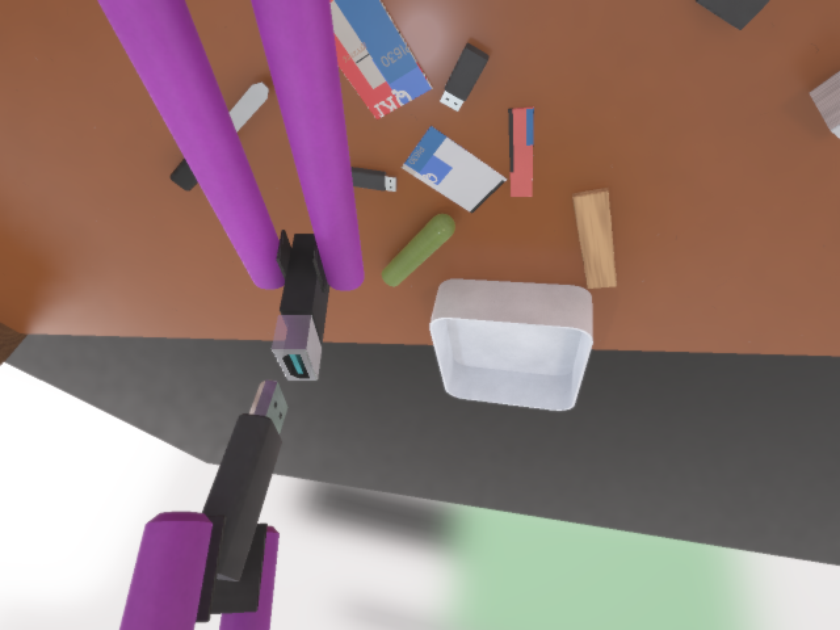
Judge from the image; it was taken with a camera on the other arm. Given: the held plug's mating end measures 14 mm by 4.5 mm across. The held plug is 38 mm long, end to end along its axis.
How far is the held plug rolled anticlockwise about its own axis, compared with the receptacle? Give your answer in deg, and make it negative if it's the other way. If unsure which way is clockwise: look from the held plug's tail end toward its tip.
-1

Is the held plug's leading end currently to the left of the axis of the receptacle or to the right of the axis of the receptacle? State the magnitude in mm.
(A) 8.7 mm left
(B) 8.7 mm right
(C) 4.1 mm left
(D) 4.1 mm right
C

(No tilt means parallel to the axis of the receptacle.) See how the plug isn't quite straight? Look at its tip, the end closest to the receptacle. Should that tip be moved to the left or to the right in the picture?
Left

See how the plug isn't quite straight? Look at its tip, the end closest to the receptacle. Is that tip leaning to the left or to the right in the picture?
Right
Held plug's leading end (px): (274, 393)
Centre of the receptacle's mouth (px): (295, 366)
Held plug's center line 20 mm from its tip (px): (245, 476)
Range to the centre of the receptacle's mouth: 11.3 cm
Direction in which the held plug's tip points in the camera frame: [0.10, -0.79, 0.60]
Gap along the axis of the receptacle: 7.0 mm
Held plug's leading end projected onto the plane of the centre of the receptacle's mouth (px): (279, 366)
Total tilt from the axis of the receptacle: 8 degrees
